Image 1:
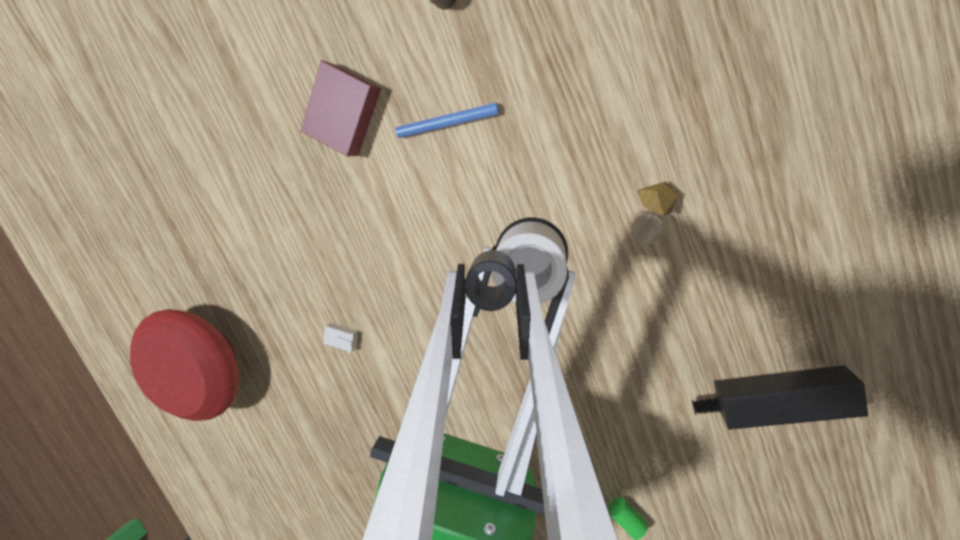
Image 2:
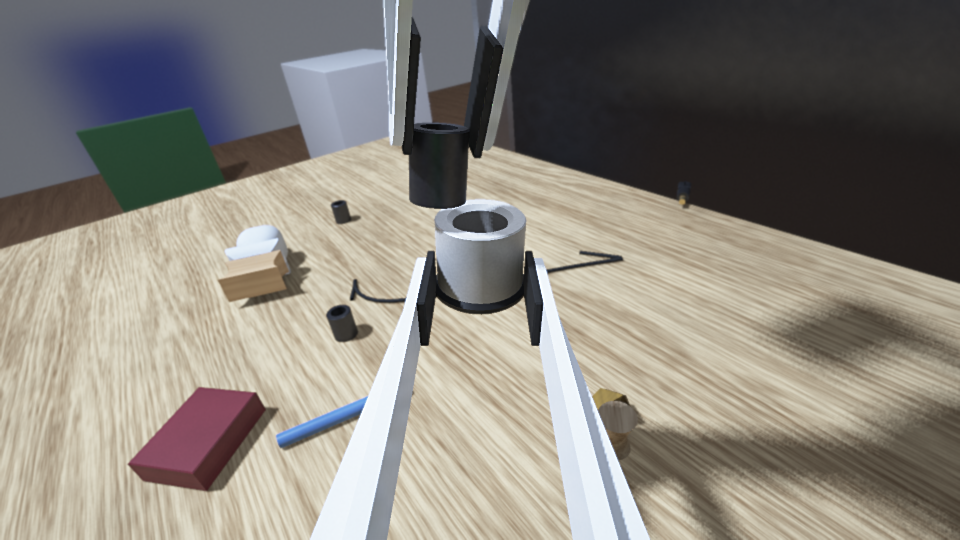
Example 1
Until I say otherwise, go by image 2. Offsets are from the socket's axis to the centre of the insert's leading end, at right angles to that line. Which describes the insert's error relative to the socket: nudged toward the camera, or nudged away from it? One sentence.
It's nudged toward the camera.
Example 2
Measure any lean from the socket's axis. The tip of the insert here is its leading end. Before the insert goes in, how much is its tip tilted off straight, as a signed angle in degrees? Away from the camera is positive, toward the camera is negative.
-6°
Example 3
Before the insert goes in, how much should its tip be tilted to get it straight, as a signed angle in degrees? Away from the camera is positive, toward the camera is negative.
+6°
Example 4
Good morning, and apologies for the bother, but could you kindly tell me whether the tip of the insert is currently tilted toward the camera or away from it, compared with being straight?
Toward
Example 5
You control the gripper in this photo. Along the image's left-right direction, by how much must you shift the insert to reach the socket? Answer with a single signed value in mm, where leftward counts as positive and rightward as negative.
-12.4 mm
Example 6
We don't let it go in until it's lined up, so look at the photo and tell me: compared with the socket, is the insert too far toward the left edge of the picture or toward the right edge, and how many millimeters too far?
Toward the left edge, 12.4 mm
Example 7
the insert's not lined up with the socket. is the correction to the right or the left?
to the right
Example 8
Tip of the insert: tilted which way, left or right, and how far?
4° to the left
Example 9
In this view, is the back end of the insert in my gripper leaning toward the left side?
No
